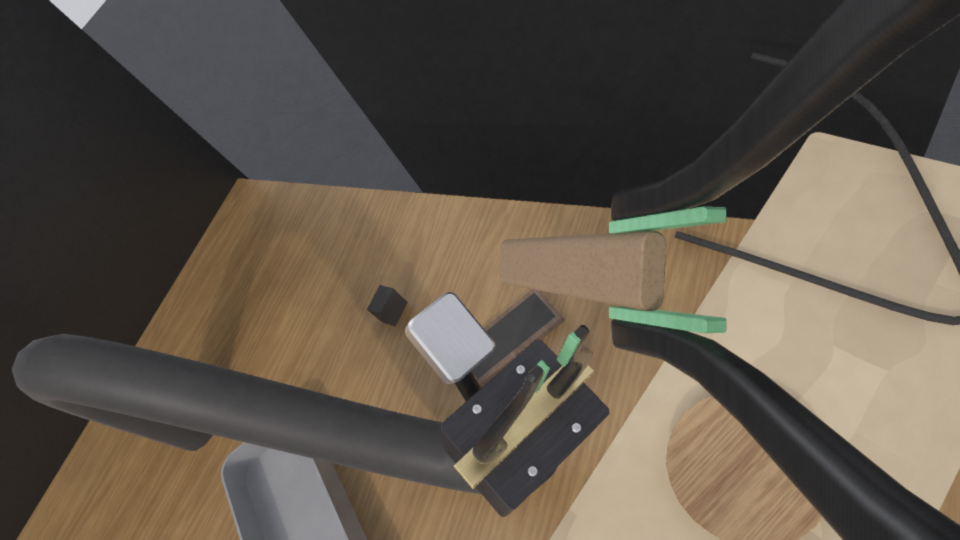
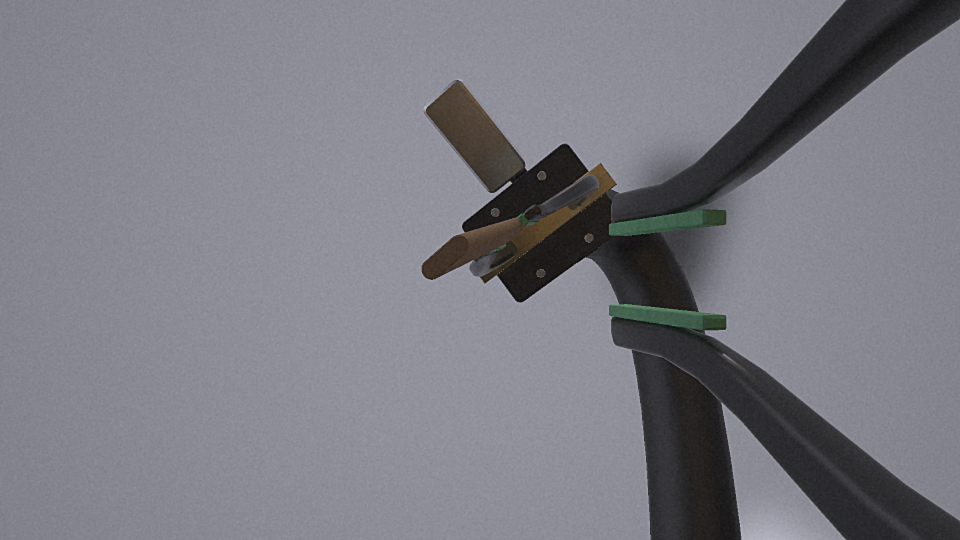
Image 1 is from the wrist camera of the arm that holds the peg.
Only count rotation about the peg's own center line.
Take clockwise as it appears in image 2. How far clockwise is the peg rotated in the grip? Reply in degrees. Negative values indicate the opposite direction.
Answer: -2
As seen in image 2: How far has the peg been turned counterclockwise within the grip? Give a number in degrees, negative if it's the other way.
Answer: +2
